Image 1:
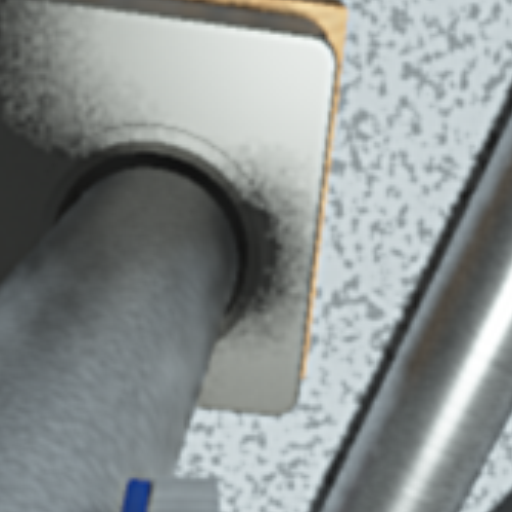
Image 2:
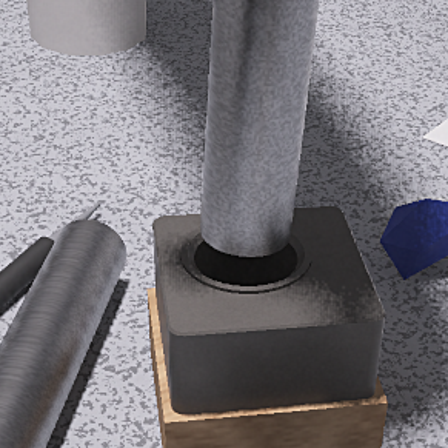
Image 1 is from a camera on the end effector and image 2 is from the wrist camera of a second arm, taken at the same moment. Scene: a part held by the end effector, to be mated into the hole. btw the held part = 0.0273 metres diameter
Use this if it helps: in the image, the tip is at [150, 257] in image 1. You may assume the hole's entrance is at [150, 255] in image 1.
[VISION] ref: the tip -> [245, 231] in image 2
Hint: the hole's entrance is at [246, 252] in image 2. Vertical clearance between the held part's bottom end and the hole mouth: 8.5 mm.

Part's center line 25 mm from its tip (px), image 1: [126, 300]
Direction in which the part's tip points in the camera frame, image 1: [-0.01, -0.45, 0.90]
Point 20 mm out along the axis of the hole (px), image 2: [247, 195]
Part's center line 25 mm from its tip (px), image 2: [252, 157]
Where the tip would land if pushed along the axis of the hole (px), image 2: [244, 255]
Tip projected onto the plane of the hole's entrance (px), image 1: [154, 245]
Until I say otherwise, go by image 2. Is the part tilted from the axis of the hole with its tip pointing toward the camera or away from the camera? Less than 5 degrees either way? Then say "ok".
ok
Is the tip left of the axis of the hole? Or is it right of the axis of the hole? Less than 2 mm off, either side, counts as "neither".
neither
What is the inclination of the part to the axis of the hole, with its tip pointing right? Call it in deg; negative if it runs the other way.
-3
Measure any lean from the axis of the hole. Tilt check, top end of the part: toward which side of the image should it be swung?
Left
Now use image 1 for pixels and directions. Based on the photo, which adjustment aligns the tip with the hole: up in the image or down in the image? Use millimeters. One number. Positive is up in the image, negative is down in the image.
-1.6
